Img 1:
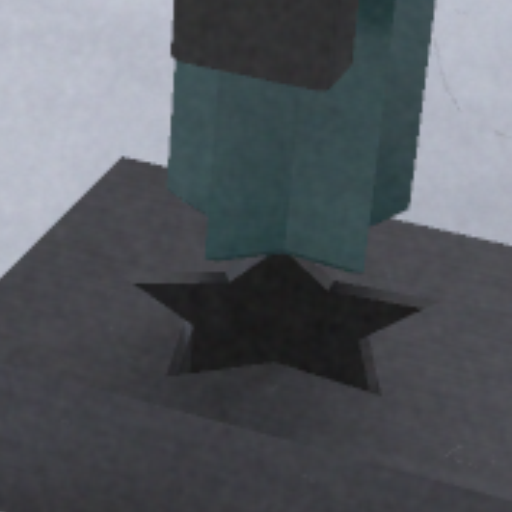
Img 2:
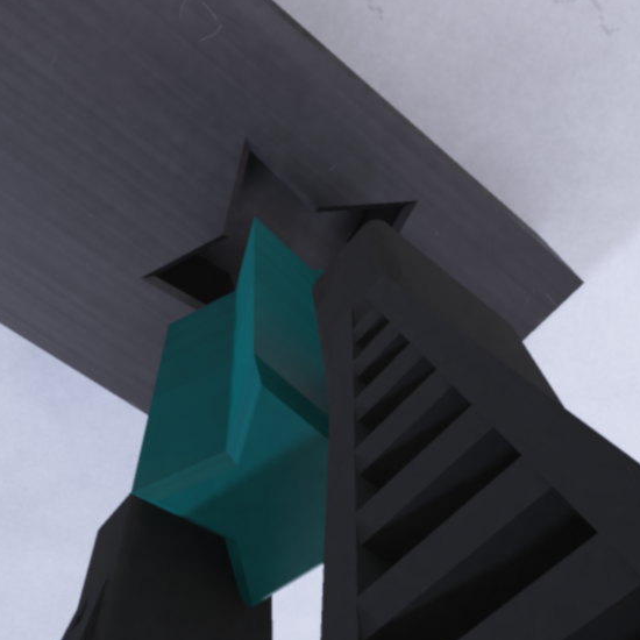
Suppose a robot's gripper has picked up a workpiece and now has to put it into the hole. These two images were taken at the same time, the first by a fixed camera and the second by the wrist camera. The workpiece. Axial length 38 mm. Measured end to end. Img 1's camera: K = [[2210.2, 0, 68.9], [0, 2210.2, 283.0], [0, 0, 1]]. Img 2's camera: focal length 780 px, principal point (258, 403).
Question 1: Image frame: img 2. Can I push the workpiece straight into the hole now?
Yes. It's lined up and straight, so push it straight in.
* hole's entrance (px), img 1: (277, 313)
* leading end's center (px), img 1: (285, 225)
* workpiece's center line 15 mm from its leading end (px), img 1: (296, 110)
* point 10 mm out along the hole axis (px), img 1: (284, 240)
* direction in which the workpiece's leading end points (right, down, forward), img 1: [-0.04, 0.87, 0.48]
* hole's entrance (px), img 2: (287, 282)
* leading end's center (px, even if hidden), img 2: (287, 324)
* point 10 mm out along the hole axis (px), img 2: (290, 311)
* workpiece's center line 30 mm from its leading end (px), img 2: (297, 456)
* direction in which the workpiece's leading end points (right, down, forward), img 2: [0.00, -0.52, 0.85]
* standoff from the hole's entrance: 11 mm
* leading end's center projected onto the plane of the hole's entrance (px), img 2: (284, 290)
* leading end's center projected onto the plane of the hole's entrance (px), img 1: (277, 308)

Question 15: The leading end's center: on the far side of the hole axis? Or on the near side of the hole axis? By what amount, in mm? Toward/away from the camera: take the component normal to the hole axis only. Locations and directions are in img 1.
far side, 1 mm

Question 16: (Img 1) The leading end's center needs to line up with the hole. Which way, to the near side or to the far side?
near side
